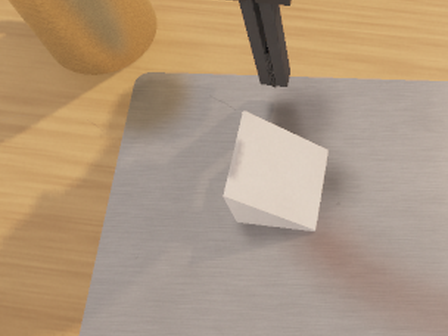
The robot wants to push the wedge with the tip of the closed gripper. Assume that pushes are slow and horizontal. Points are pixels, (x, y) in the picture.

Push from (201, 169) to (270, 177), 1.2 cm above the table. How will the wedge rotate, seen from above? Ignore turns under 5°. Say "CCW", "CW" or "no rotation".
no rotation
